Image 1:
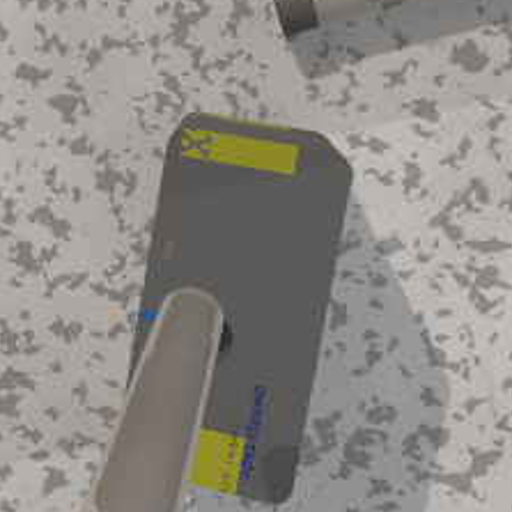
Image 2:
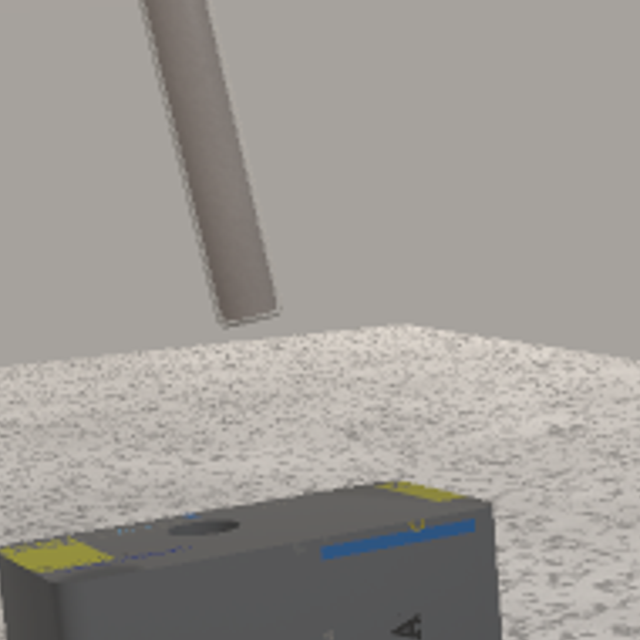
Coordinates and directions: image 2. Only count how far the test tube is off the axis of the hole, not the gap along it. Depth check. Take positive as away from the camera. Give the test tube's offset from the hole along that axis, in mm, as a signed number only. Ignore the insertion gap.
+7
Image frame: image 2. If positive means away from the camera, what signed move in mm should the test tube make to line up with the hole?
-7 mm
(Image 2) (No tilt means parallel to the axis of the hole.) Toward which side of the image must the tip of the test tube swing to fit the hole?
Left
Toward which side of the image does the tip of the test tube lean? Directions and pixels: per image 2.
Right
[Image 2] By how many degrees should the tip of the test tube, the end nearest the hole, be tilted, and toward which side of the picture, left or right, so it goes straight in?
8° to the left
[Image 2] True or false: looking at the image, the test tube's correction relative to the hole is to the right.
False
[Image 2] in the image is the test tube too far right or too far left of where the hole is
too far right
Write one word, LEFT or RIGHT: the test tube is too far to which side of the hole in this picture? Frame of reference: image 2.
RIGHT
